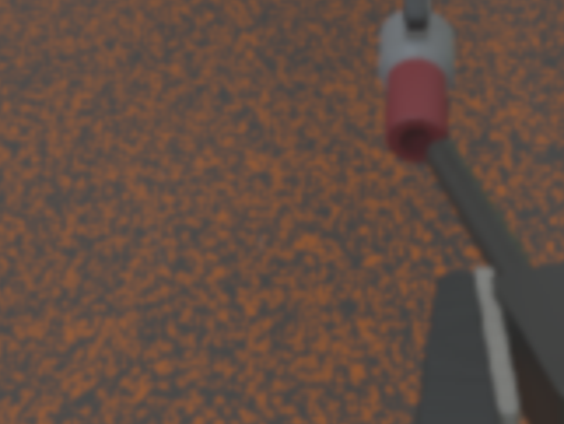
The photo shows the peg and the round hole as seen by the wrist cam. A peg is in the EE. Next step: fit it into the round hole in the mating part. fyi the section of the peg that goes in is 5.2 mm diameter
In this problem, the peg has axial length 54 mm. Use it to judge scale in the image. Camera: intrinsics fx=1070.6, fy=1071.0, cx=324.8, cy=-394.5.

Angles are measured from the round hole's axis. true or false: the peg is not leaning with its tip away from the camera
false
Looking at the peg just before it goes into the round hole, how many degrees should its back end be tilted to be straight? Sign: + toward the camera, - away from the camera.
-18°
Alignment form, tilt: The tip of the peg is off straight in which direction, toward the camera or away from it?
The tip is off straight by 18° away from the camera.
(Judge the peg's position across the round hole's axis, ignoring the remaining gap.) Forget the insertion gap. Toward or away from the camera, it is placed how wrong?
Too much toward the camera
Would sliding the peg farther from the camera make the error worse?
No
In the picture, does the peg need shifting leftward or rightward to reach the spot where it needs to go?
It needs shifting leftward.
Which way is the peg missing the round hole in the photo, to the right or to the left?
It's missing it to the right.
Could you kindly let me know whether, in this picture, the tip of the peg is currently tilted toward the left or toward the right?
The tip is tilted toward the left.
